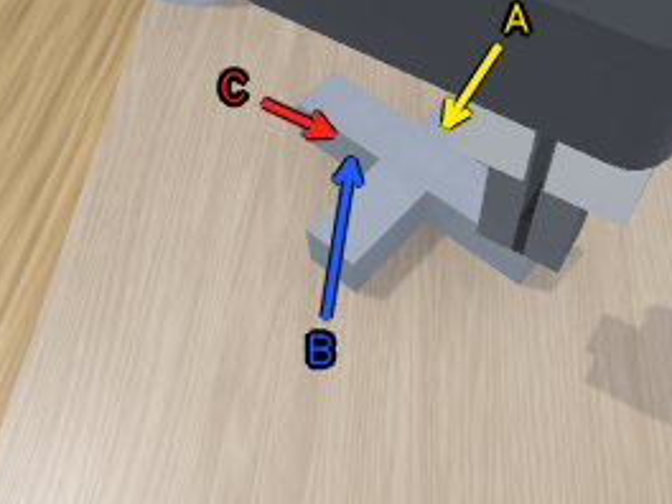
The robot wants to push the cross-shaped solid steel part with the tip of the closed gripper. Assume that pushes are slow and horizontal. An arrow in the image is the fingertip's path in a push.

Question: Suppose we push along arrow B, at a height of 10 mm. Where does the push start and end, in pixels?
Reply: From [326, 316] to [351, 161]

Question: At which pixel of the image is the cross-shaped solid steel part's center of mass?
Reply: [421, 172]

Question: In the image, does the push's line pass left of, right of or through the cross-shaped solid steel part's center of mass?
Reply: Left of it

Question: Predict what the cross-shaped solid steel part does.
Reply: It slides, and turns clockwise by about 30° (seen from above).
